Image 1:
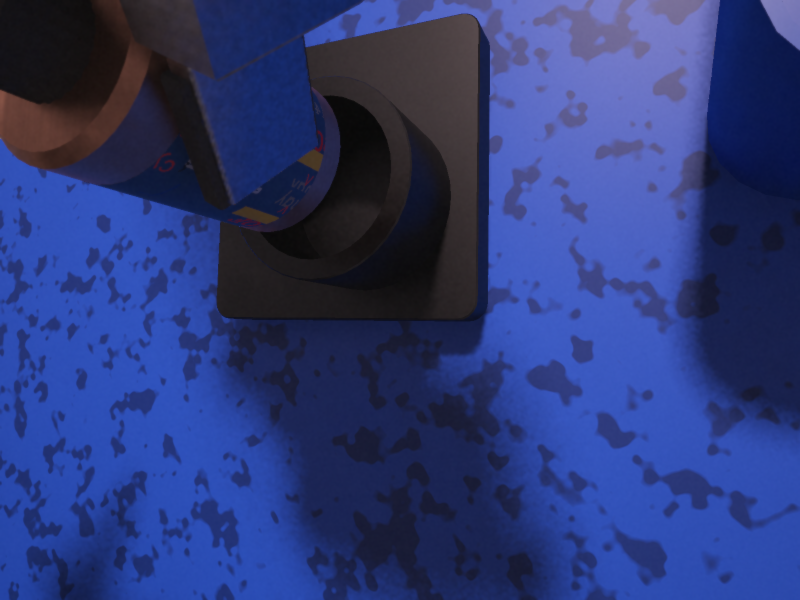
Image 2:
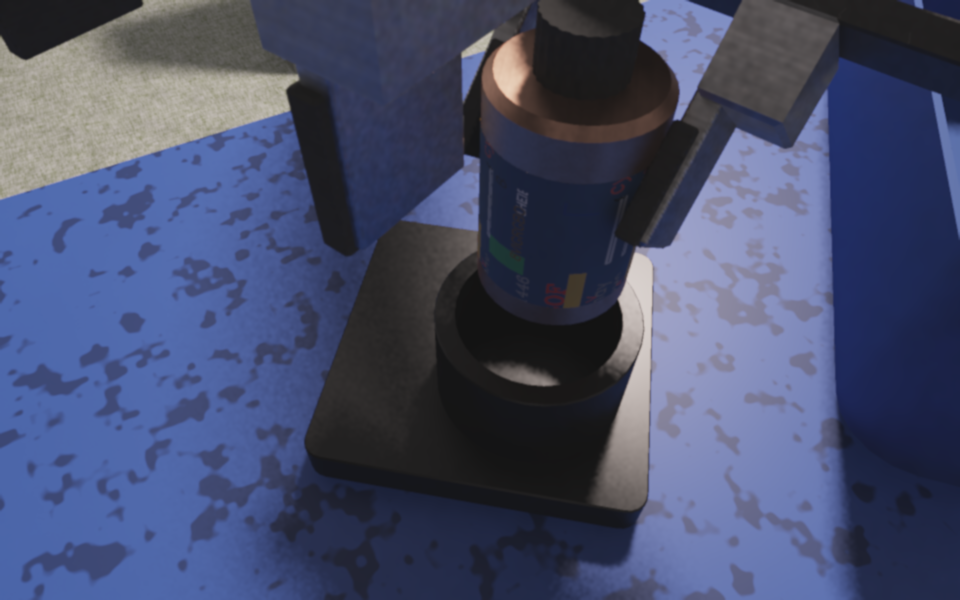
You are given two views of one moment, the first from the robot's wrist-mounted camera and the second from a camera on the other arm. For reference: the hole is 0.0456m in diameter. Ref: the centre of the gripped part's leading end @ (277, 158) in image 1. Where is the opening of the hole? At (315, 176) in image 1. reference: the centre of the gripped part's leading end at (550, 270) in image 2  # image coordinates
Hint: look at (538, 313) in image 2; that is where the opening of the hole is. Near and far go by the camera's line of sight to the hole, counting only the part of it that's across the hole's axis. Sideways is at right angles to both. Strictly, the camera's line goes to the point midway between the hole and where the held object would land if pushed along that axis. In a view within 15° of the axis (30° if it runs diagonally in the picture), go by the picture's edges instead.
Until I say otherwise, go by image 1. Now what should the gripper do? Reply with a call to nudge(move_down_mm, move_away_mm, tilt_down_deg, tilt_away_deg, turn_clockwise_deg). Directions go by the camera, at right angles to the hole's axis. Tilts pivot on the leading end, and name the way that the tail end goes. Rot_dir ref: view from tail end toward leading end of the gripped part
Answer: nudge(-0.1, 1.7, 0, 0, 0)
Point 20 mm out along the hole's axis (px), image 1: (270, 154)
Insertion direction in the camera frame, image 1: [0.39, 0.08, 0.92]
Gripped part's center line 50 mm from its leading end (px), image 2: (577, 98)
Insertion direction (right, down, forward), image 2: [-0.02, 0.62, 0.78]
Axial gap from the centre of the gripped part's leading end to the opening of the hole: 19.0 mm
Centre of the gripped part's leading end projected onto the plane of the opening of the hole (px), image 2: (543, 316)
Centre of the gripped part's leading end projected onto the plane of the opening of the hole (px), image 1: (319, 179)
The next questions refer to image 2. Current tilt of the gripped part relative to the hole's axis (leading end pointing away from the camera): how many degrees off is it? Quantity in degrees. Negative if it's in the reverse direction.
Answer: 0
